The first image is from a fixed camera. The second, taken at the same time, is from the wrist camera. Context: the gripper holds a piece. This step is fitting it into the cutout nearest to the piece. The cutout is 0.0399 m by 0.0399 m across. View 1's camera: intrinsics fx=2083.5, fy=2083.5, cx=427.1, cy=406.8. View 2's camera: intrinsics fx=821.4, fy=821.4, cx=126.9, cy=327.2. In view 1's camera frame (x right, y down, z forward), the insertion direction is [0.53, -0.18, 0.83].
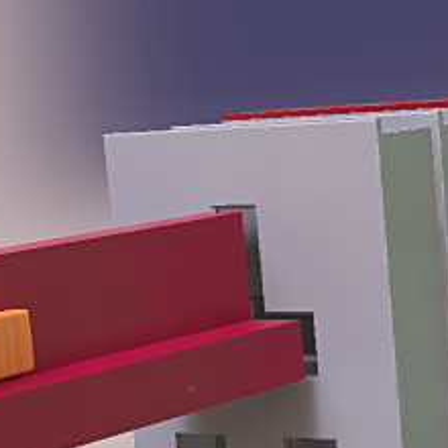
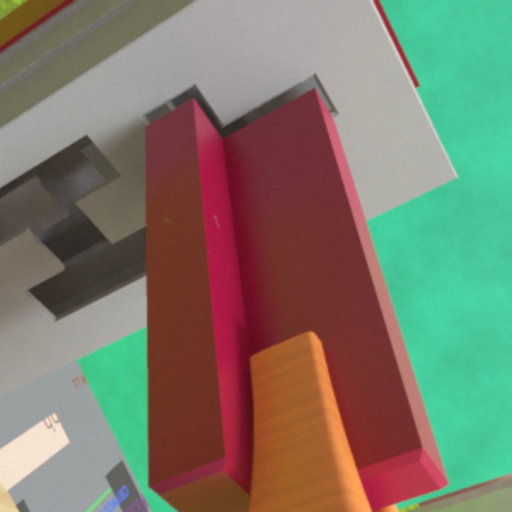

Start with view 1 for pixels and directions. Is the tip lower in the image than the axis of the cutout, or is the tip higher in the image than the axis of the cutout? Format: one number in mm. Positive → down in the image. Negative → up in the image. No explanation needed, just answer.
0.2
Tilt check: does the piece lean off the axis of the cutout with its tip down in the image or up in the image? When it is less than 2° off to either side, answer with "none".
none
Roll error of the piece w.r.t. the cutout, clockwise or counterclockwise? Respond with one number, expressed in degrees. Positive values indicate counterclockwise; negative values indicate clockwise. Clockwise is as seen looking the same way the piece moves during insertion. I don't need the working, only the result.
0
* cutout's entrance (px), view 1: (240, 292)
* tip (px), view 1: (233, 294)
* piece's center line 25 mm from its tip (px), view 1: (166, 310)
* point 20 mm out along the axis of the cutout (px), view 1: (188, 304)
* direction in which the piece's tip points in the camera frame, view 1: [0.53, -0.18, 0.83]
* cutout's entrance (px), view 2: (252, 135)
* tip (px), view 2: (252, 142)
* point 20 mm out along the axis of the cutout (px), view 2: (260, 180)
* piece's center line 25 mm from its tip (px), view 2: (263, 200)
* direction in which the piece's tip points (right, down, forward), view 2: [0.01, -0.71, 0.71]
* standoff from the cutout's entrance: 2.8 mm
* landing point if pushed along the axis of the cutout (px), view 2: (251, 135)
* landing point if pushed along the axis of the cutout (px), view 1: (240, 293)
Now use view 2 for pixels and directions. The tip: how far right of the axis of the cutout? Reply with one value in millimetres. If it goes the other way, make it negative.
-0.2
